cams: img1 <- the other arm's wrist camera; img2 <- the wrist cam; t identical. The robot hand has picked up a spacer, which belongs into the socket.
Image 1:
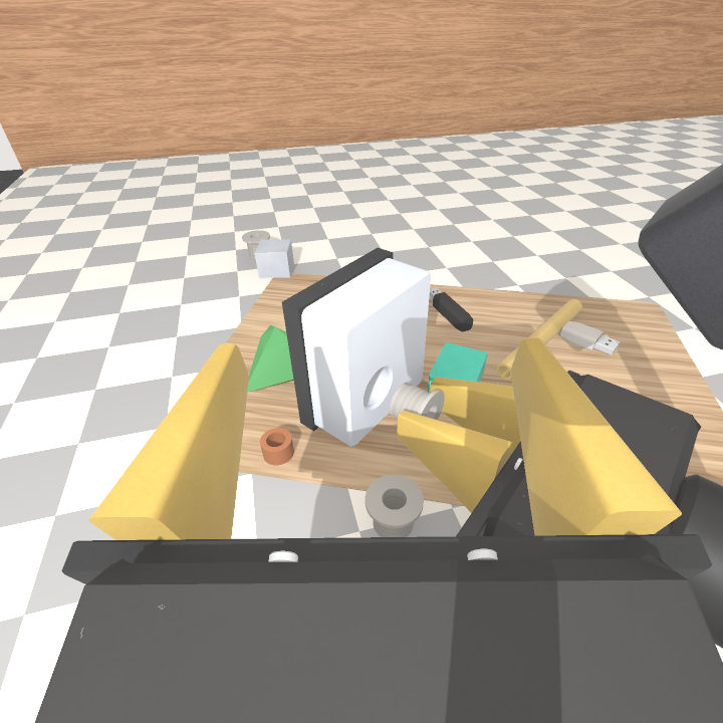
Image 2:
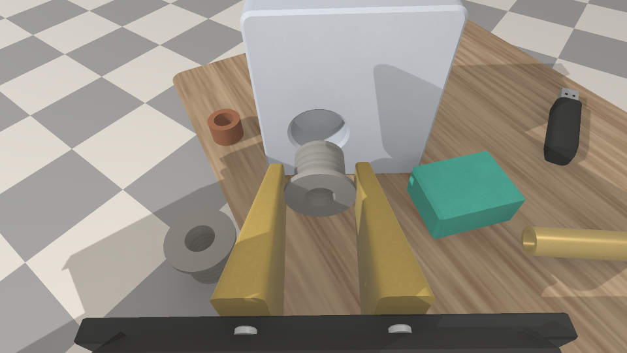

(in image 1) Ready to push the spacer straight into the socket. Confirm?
Yes. It's lined up and straight, so guide it straight in.
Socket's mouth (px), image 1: [378, 388]
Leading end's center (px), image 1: [400, 399]
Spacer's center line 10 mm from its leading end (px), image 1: [416, 407]
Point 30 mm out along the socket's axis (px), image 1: [427, 413]
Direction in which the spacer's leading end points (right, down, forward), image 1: [-0.79, -0.38, 0.48]
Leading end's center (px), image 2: [319, 157]
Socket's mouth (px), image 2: [318, 133]
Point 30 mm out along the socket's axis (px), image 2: [319, 192]
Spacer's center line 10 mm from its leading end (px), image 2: [319, 178]
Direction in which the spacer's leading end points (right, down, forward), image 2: [0.00, -0.78, 0.63]
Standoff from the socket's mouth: 13.7 mm
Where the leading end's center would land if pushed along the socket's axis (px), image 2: [318, 132]
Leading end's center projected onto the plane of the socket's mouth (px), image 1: [378, 387]
